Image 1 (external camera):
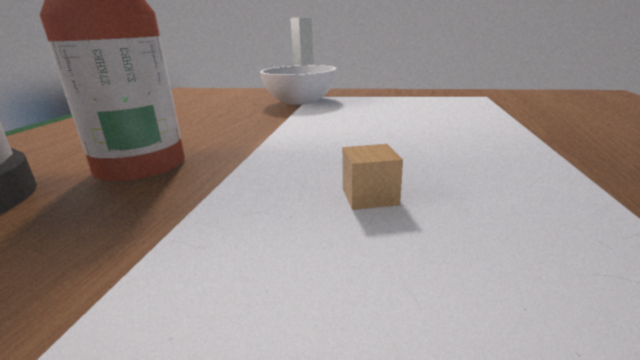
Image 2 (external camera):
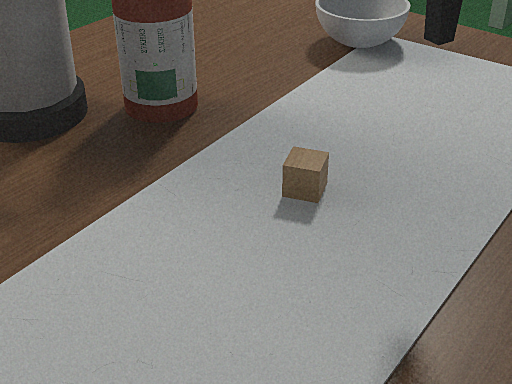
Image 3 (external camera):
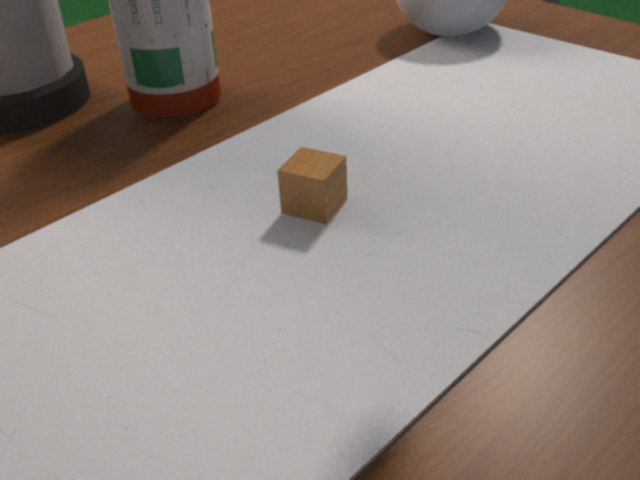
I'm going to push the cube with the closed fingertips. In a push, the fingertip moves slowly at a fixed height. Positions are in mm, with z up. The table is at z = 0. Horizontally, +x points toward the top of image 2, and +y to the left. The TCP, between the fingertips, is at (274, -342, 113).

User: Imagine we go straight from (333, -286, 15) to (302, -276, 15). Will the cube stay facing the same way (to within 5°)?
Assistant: Yes
